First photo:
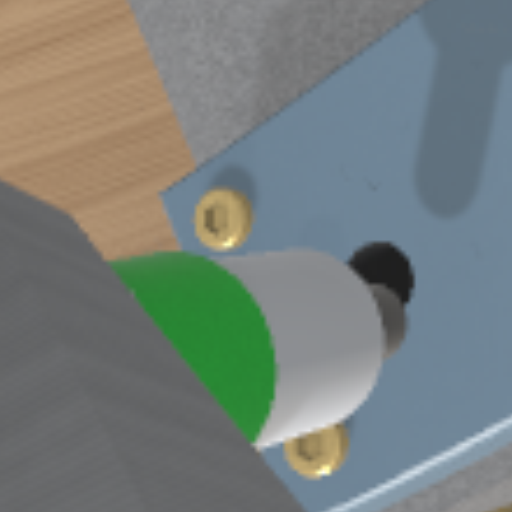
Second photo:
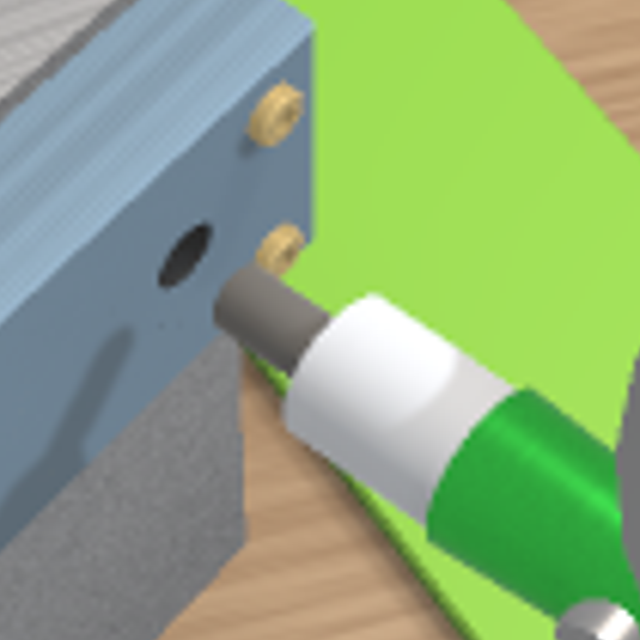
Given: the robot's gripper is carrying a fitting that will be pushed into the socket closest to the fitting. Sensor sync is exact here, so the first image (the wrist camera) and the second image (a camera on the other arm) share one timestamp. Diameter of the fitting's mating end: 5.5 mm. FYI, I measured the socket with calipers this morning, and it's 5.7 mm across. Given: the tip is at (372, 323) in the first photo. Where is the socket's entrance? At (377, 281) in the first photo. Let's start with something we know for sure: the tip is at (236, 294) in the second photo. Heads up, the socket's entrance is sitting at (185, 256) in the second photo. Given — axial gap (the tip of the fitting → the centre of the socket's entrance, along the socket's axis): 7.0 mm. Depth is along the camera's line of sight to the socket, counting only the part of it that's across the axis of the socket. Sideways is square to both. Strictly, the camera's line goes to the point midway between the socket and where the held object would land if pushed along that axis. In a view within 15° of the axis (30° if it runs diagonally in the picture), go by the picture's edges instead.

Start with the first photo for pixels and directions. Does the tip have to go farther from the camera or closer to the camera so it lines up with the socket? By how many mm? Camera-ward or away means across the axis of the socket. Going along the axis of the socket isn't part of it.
Farther, 3.6 mm
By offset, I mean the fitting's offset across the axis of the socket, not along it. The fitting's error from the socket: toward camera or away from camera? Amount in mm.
Toward camera, 3.6 mm.
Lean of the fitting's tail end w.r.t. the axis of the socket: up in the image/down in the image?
Down
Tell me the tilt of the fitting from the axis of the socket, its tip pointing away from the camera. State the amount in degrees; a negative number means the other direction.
3
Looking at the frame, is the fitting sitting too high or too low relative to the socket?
Too low
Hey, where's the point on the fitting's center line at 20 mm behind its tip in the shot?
(211, 359)
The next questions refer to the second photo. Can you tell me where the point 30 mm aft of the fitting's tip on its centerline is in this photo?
(552, 514)
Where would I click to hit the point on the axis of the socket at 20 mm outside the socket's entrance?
(386, 405)
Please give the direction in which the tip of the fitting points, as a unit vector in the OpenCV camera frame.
[-0.78, -0.46, 0.41]
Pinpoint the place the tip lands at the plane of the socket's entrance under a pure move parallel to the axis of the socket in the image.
(166, 243)
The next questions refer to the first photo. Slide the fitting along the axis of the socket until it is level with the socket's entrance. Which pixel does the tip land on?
(420, 319)
